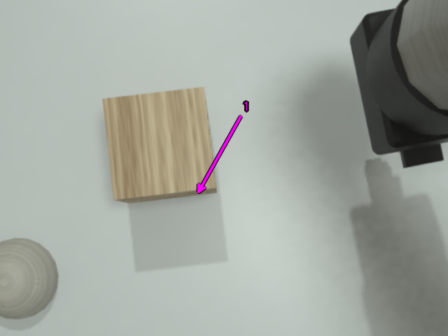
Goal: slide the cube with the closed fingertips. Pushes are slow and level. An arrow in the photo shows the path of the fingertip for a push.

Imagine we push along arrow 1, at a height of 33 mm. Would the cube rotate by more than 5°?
Yes

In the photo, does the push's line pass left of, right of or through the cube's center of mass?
Right of it

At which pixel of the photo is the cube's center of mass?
[163, 149]

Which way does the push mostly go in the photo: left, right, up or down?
down
